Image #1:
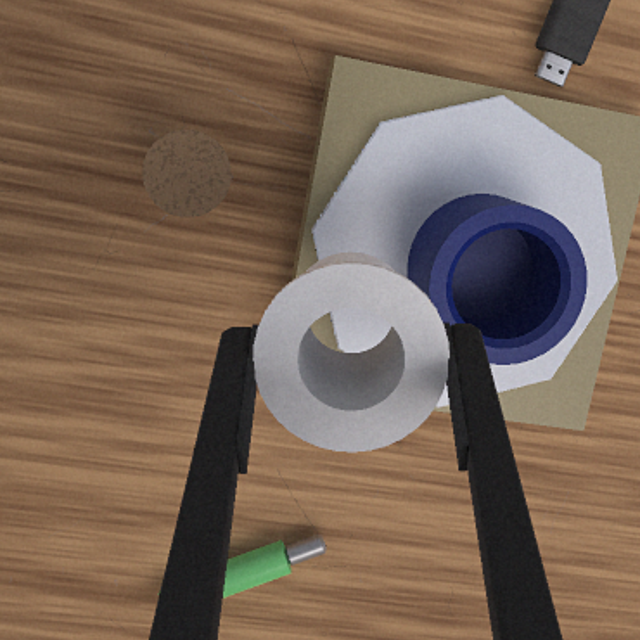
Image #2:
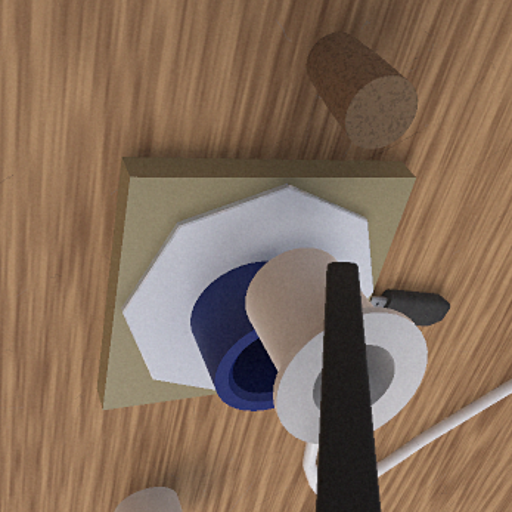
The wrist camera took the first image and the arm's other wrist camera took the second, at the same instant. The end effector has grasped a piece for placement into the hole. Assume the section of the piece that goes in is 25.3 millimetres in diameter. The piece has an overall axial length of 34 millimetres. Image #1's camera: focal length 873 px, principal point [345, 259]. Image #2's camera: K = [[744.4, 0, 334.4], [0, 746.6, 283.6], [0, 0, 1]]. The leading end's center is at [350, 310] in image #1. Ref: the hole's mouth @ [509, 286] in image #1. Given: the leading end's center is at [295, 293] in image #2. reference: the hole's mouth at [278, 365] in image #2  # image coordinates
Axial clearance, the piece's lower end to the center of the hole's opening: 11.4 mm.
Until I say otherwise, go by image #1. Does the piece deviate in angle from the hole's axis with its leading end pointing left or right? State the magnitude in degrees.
Right, 8 deg

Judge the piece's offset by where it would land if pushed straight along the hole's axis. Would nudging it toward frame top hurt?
No

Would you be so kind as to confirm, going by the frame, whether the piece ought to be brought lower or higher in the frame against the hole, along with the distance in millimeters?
Higher, 1.7 mm

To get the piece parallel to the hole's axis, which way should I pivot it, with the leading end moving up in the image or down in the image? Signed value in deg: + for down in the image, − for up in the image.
1
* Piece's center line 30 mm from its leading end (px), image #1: [351, 353]
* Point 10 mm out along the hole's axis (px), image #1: [523, 295]
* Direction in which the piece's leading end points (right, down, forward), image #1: [0.00, -0.20, 0.98]
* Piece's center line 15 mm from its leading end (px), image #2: [320, 329]
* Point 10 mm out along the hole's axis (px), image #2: [291, 391]
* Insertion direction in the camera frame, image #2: [-0.41, -0.64, 0.66]
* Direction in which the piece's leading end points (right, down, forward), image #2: [-0.40, -0.53, 0.75]
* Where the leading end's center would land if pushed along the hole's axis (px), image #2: [279, 264]
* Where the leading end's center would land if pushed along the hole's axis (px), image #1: [343, 298]

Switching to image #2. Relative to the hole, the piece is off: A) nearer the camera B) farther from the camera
A

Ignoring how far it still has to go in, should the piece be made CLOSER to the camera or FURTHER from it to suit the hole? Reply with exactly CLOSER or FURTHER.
FURTHER
